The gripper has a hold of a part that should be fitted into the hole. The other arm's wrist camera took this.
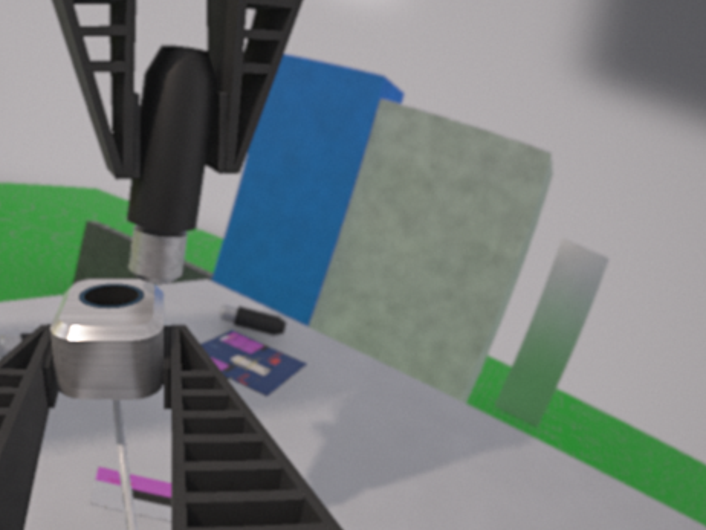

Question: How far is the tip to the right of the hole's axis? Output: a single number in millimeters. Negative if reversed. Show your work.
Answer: Tip at [154, 277], hole at [111, 295]
Gap along the axis ≈ 3.5 mm
Pushed straight in, it lands at [154, 290]
Its miss has a component of 43.3 px to the right
Scale that way ≈ 4.05 px/mm
Offset = 43.3 / 4.05 = 10.7 mm
So: 10.7
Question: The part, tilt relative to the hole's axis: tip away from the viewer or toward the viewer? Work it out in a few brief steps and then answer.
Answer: If it were straight, the part would be seen about 69° from end-on
It's seen about 73° from end-on
Its tail end leans 73 - 69 = 4° away from the viewer, so its tip points toward the viewer
So: Toward
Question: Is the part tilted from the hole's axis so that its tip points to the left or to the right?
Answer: Left
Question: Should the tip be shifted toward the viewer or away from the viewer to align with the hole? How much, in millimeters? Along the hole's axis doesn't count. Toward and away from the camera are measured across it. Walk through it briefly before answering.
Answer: Tip at [154, 277], hole at [111, 295]
Gap along the axis ≈ 3.5 mm
Pushed straight in, it lands at [154, 290]
Its miss has a component of 3.5 px away from the viewer
Scale that way ≈ 1.54 px/mm
Offset = 3.5 / 1.54 = 2.3 mm
So: Toward, 2.3 mm
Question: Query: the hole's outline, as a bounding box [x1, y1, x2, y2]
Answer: [83, 285, 139, 306]
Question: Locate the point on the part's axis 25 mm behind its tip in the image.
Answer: [167, 177]
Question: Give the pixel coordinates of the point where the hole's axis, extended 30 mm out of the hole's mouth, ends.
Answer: [107, 174]
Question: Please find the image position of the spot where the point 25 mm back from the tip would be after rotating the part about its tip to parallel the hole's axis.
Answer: [153, 177]
